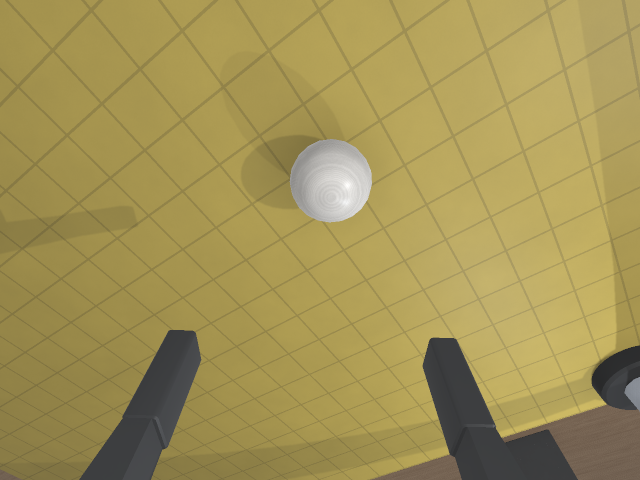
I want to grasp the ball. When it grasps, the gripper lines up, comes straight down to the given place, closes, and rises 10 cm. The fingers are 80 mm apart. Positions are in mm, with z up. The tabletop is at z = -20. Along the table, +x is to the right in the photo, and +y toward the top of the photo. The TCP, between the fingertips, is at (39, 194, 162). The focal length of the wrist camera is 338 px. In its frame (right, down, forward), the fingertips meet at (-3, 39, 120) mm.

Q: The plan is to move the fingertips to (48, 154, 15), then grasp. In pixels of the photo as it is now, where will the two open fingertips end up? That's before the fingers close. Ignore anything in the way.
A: (278, 238) and (380, 241)

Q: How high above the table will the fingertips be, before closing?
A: 35 mm

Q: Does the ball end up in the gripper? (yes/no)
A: no

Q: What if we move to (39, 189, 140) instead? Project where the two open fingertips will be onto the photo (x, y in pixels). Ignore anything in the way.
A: (218, 313) and (409, 319)

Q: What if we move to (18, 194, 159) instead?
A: (144, 338) and (365, 345)

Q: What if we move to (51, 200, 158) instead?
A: (232, 324) and (458, 331)

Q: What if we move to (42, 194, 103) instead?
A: (241, 255) and (399, 260)

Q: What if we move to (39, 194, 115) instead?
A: (230, 269) and (399, 274)

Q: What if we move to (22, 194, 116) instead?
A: (194, 269) and (364, 275)

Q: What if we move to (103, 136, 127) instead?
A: (361, 373) and (512, 377)

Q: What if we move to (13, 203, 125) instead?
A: (162, 264) and (346, 270)
